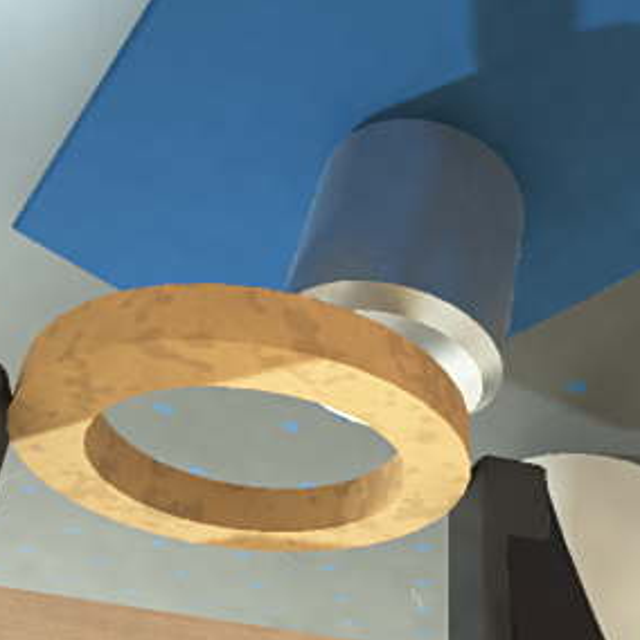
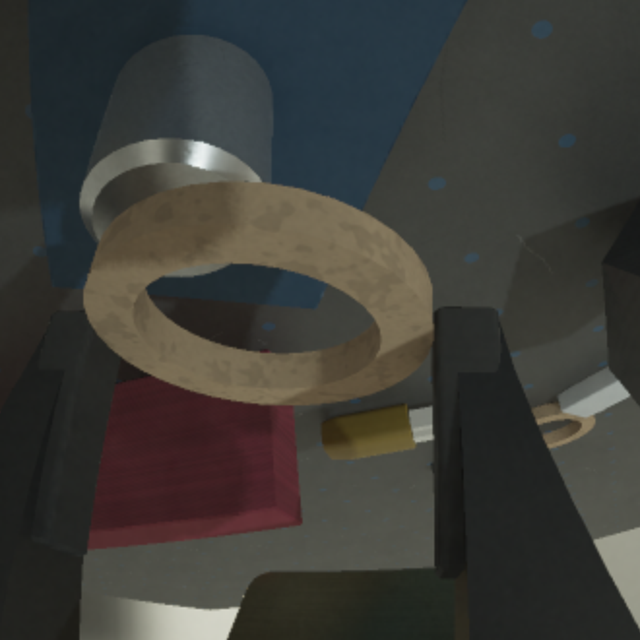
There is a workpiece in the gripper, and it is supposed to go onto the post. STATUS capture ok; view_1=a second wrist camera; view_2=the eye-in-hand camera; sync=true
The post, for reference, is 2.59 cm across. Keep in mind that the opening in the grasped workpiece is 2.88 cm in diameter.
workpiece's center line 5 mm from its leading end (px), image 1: (252, 469)
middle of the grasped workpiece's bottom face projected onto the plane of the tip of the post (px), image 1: (288, 329)
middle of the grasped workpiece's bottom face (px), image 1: (258, 423)
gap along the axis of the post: 12 mm
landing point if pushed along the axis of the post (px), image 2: (260, 225)
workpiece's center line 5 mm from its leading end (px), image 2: (255, 334)

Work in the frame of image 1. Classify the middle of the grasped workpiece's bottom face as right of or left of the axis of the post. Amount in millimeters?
left, 11 mm
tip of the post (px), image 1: (383, 376)

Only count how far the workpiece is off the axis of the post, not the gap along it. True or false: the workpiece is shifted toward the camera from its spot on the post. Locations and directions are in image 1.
True

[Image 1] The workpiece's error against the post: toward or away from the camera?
Toward

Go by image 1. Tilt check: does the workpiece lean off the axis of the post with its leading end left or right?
left
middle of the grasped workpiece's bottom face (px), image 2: (261, 297)
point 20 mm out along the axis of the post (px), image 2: (159, 361)
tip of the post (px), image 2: (173, 225)
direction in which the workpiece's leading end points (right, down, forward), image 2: [0.00, -0.88, 0.47]
